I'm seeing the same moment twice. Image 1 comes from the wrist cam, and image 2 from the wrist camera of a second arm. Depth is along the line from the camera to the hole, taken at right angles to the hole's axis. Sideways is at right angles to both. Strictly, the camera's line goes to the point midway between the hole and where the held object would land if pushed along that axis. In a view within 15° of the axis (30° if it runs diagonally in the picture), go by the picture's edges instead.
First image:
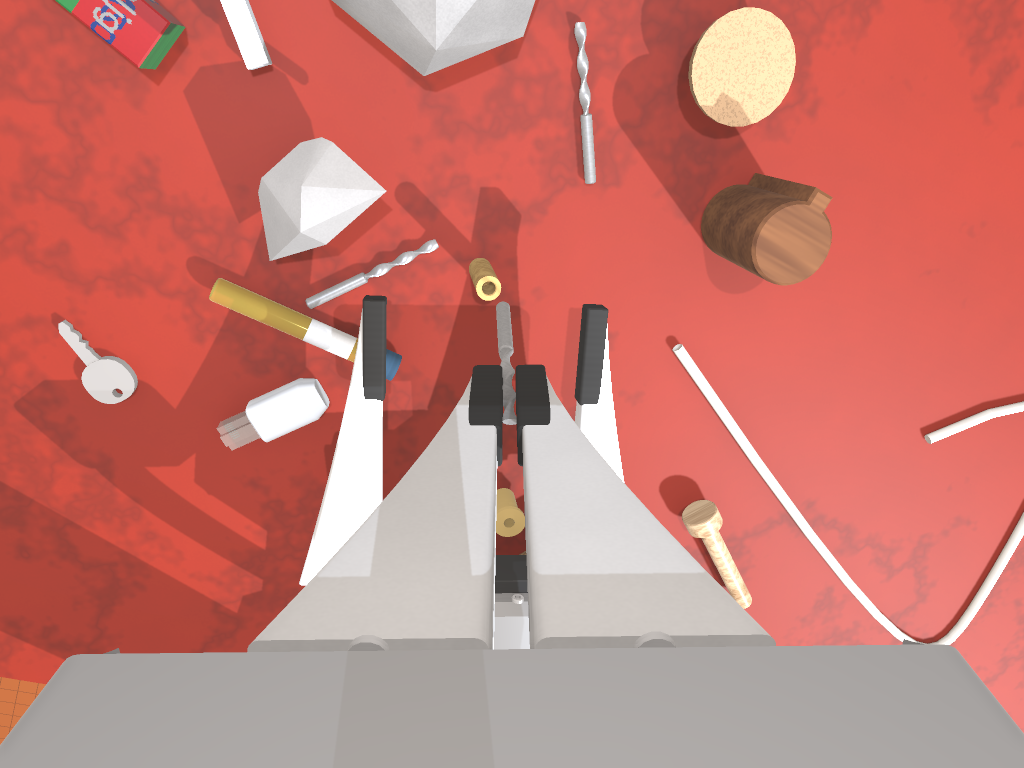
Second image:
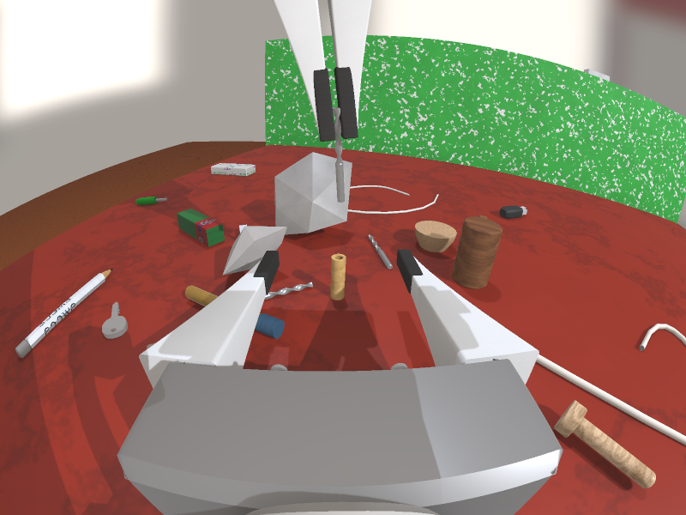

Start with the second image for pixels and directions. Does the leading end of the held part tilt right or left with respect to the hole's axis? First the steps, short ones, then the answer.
Leading end at (341, 201)
50 mm back along its center line: (337, 122)
If it were straight, that would be at (344, 118)
The difference has a component of 6.6 px left
At about 1.85 px/mm, that's 6.6 / 1.85 = 3.6 mm
Its tail end leans asin(3.6 / 50) = 4° that way, so its leading end points right
=> Right
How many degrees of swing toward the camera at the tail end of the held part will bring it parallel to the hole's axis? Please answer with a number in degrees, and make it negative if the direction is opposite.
-15
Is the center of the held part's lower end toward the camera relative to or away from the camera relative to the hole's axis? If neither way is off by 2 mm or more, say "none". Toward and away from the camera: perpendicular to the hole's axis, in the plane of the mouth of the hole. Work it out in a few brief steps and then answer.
The second image: leading end at (341, 201), hole at (338, 257)
The first image: leading end at (502, 306), hole at (488, 288)
Let g be the gap along the axis, d the offset away from the second image's camera, and s the offset to the right in the second image
s ≈ 0.1 mm
In the second image it looks 34.1 mm out along the axis: 0.87 g + 0.49 d = 34.1
In the first image it looks 7.3 mm out along the axis: 0.28 g - 0.85 d + 0.45 s = 7.3
Solving: g = 37.1 mm, d = 3.7 mm
=> Away
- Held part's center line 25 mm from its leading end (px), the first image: (505, 349)
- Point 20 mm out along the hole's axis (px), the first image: (495, 303)
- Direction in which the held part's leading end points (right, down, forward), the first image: [-0.05, -0.60, 0.80]
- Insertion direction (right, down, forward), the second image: [-0.03, 0.87, 0.49]
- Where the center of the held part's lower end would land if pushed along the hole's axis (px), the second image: (338, 254)
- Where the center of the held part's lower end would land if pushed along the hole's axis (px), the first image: (489, 278)
